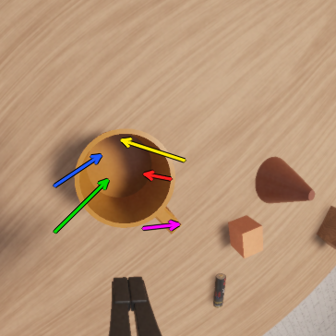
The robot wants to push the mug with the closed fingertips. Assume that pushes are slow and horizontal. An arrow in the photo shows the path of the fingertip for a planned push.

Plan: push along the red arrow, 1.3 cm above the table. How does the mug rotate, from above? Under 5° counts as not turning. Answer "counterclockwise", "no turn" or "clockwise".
no turn
